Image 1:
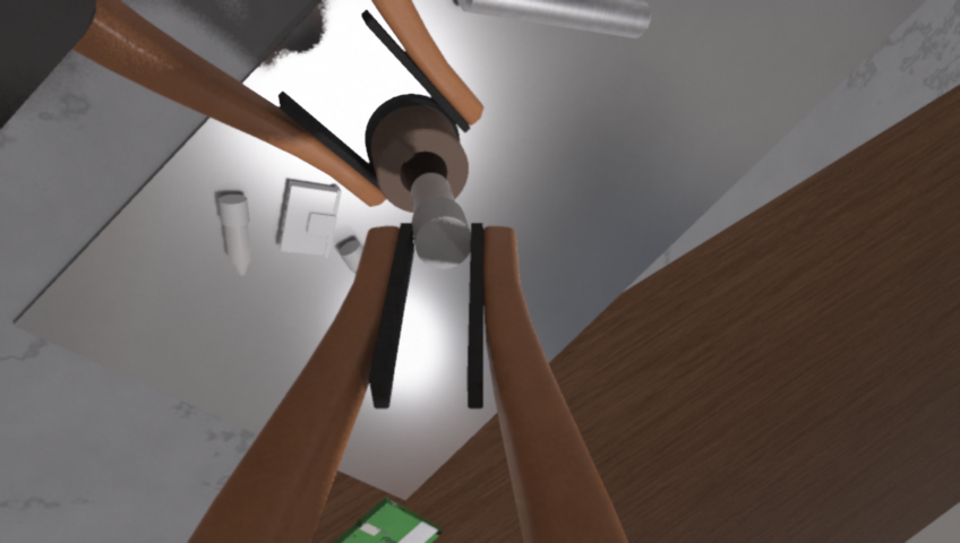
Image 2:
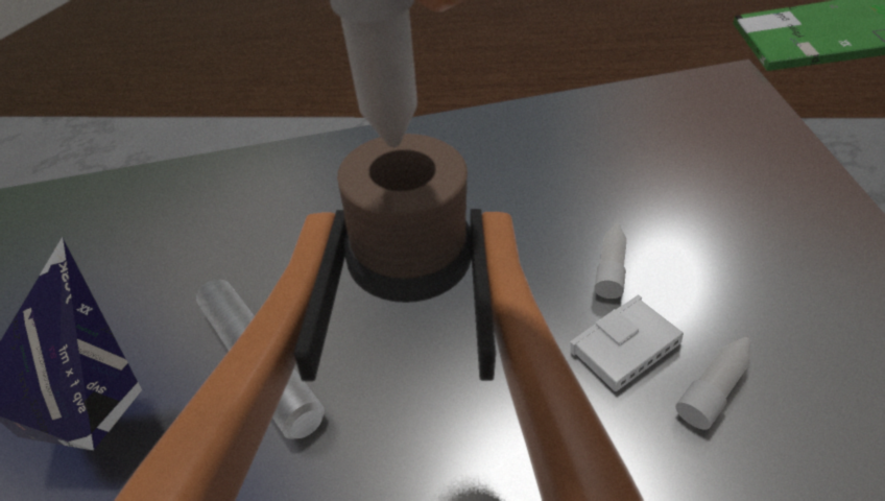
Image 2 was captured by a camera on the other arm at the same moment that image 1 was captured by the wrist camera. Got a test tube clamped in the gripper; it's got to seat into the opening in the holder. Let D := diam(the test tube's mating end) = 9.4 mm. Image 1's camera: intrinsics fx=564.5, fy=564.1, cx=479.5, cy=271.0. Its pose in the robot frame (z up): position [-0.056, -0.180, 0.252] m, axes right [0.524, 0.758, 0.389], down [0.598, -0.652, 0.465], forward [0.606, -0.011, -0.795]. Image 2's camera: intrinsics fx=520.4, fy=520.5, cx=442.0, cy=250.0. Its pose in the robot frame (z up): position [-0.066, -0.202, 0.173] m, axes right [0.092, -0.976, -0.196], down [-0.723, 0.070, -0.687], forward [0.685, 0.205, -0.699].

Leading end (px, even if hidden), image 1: x=427, y=179
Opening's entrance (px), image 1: x=423, y=173
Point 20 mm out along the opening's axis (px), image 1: x=437, y=211
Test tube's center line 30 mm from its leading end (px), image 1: x=440, y=229
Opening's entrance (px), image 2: x=402, y=169
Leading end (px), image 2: x=393, y=142
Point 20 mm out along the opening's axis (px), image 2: x=394, y=68
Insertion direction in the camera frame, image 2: [0.01, 0.69, 0.73]
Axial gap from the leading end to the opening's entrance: 7 mm
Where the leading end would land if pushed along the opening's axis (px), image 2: x=396, y=173
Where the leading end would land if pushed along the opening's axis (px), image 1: x=423, y=168
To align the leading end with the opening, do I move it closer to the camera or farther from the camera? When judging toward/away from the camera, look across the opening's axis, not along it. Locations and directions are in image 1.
Farther
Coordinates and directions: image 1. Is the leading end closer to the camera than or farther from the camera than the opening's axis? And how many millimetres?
Closer, 2 mm
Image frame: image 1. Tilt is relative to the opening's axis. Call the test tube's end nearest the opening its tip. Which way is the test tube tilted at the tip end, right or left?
Right
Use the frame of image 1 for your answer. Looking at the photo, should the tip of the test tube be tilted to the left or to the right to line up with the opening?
To the left.
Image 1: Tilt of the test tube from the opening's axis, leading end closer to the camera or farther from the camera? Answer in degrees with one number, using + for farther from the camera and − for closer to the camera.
+8.4
